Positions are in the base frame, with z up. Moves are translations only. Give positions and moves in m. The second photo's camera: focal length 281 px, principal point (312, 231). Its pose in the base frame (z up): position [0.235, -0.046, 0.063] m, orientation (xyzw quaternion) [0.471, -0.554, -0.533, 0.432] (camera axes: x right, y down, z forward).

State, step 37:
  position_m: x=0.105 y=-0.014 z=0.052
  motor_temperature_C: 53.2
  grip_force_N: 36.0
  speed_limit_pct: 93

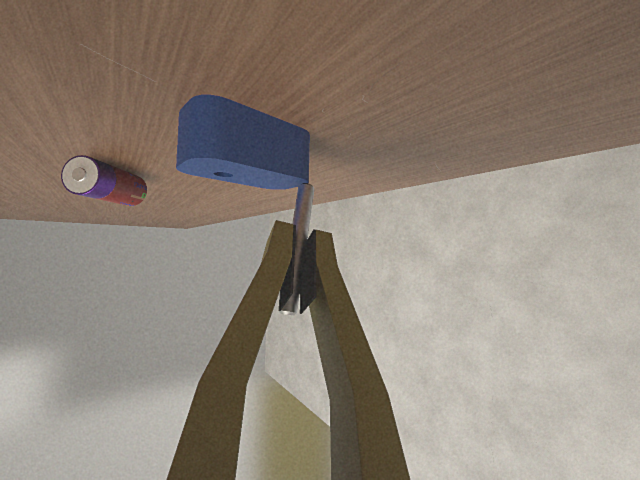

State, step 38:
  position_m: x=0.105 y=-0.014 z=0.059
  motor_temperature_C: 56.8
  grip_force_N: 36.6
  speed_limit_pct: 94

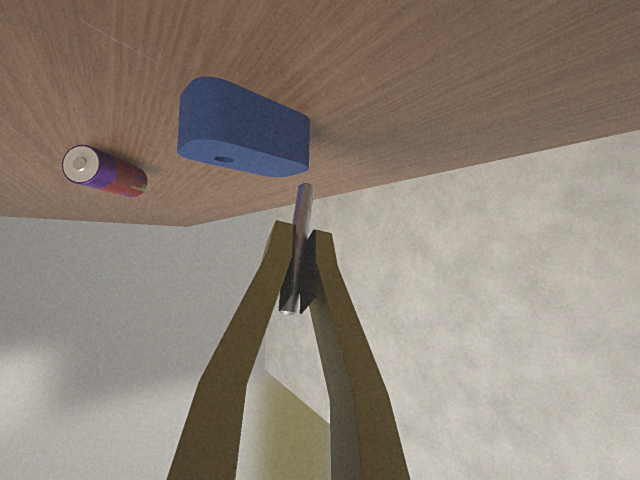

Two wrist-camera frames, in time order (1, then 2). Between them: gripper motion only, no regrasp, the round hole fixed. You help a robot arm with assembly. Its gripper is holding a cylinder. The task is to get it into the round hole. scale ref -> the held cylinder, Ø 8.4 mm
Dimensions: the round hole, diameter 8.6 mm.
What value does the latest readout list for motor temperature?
56.8 C
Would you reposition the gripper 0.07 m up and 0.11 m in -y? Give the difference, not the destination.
x=0.000 y=-0.110 z=0.070
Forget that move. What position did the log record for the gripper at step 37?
x=0.105 y=-0.014 z=0.052
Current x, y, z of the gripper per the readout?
x=0.105 y=-0.014 z=0.059
